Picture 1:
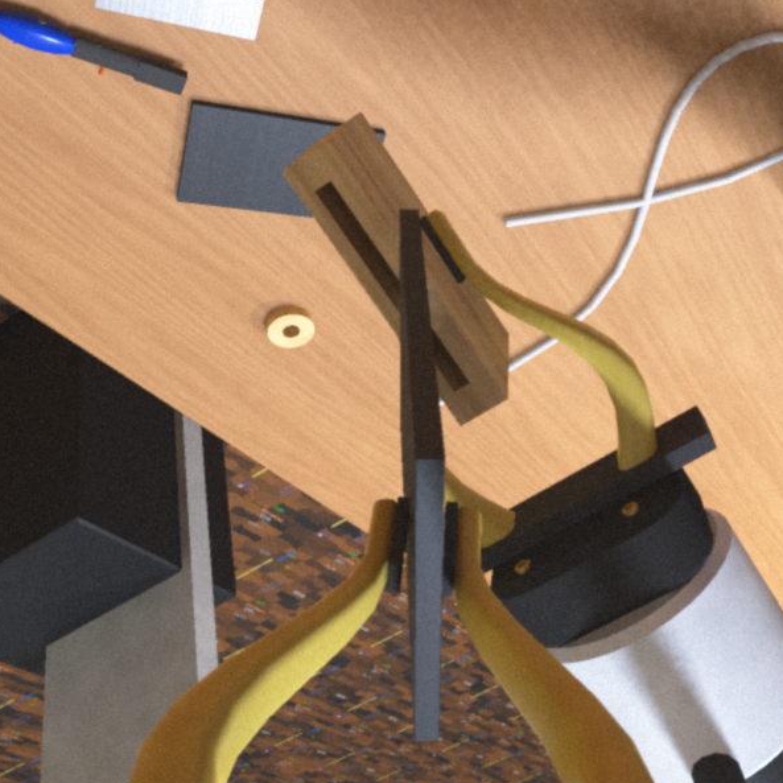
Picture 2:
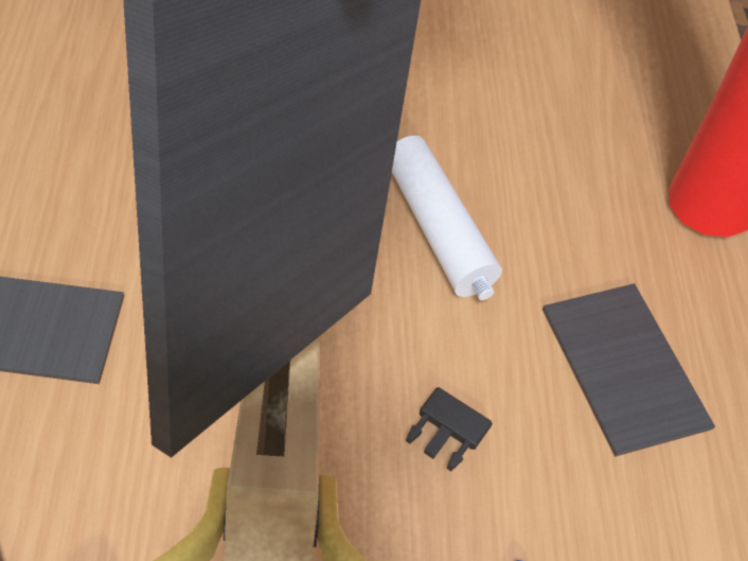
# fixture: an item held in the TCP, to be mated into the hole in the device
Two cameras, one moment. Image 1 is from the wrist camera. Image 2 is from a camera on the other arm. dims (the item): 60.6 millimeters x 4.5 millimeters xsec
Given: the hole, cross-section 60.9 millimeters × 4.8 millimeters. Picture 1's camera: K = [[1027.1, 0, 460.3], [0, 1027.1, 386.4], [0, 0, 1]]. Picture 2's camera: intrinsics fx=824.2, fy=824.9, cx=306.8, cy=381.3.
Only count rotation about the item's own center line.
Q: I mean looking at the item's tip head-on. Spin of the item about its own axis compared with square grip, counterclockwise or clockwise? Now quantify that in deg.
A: 4° clockwise
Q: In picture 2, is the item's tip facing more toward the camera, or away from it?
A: away
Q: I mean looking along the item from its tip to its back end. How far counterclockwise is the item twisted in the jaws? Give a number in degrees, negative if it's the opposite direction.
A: -4
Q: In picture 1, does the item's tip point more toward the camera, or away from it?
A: away
